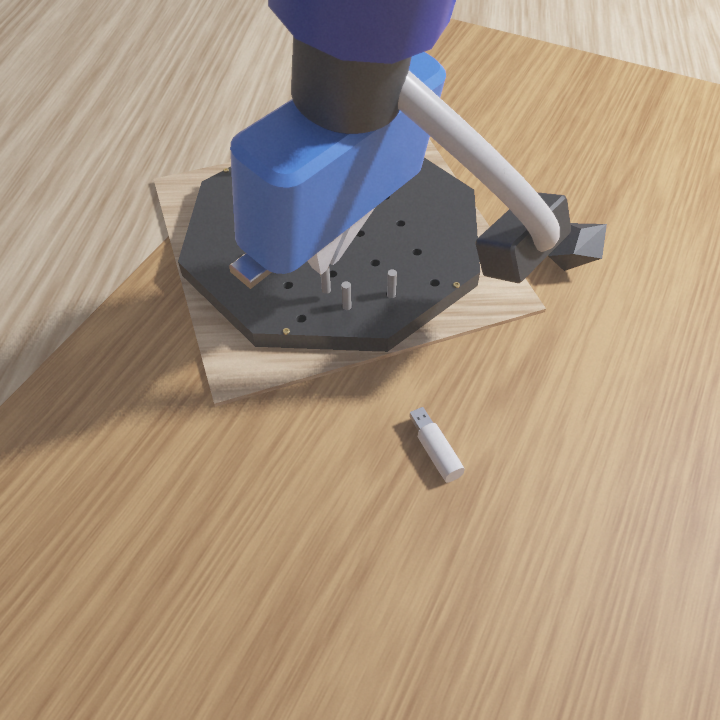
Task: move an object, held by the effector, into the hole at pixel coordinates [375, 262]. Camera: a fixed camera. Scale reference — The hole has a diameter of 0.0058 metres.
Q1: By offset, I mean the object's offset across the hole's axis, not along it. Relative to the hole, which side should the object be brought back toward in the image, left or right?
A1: Right

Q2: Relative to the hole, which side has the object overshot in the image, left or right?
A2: Left

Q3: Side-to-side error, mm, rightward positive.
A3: -29.7 mm

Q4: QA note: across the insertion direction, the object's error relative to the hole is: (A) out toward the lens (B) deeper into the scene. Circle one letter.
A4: A
